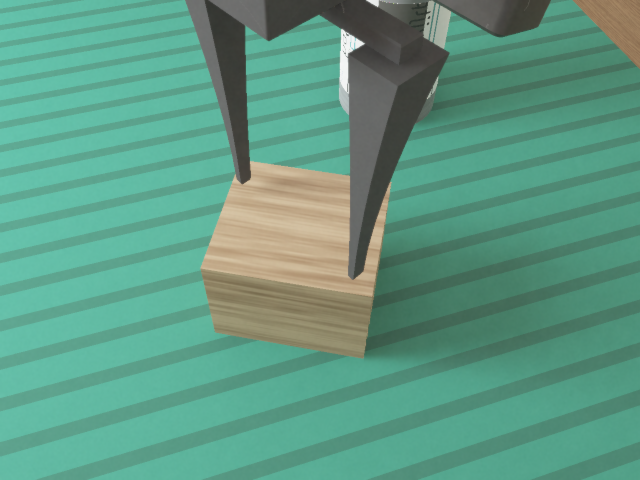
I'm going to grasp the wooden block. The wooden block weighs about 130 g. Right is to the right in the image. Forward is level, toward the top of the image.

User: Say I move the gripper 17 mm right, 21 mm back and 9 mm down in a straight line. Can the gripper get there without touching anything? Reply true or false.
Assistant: false
